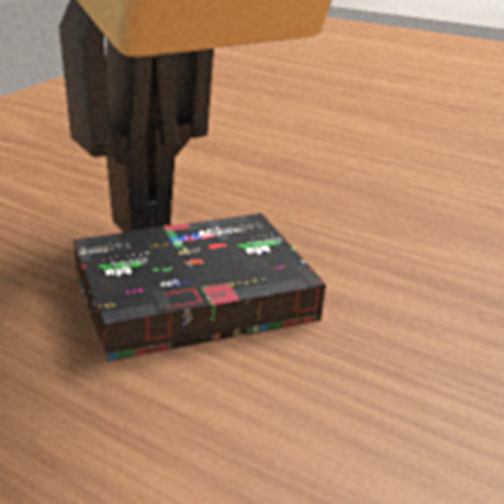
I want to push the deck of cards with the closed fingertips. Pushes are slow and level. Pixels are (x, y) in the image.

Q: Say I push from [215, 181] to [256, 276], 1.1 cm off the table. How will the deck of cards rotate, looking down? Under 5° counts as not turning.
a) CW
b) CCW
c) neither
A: a
